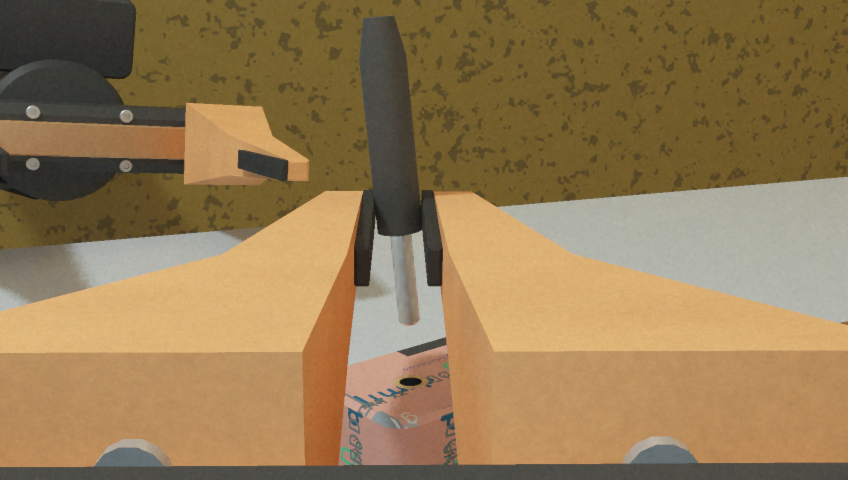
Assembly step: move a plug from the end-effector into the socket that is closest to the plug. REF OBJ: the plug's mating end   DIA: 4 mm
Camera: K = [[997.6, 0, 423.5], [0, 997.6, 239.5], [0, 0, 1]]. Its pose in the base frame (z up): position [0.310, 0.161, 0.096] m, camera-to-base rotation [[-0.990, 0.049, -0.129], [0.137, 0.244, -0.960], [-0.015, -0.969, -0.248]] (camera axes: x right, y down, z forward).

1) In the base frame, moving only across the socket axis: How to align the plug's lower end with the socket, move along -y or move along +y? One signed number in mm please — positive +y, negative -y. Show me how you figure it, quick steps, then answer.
Move right ≈ 0.0 mm, along [-0.99, 0.12, 0.00]
Move farther from the camera ≈ 0.0 mm, along [-0.12, -0.99, 0.00]
y: 0.0 × 0.12 + 0.0 × -0.99 = 0.0 mm
Answer: 0.0

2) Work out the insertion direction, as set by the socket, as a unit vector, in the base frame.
[0.00, 0.00, -1.00]

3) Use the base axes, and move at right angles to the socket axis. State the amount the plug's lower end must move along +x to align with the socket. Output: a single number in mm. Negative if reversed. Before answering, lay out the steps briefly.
Move right ≈ 0.0 mm, along [-0.99, 0.12, 0.00]
Move farther from the camera ≈ 0.0 mm, along [-0.12, -0.99, 0.00]
x: 0.0 × -0.99 + 0.0 × -0.12 = 0.0 mm
Answer: 0.0

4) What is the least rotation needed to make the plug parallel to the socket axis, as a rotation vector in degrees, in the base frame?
[-1, -4, 0]

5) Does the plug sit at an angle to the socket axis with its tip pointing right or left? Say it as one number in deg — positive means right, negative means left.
4

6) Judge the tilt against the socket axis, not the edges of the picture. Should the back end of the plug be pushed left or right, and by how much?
Right, 4°

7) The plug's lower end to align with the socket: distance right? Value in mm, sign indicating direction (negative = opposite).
0.0

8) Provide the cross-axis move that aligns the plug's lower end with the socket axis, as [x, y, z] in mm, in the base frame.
[0.0, 0.0, 0.0]

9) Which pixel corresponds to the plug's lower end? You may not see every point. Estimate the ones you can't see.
[409, 323]

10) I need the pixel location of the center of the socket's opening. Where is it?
[410, 381]

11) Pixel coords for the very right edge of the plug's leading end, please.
[417, 322]

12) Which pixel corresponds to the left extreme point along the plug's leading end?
[402, 323]

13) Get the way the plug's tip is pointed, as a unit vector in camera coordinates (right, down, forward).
[0.09, 0.96, 0.25]

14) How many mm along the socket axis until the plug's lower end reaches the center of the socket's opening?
11.8 mm

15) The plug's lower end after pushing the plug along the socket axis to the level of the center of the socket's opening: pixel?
[410, 381]

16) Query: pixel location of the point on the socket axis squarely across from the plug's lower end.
[409, 323]

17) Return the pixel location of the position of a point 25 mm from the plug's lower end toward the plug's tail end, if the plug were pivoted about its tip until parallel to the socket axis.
[407, 192]
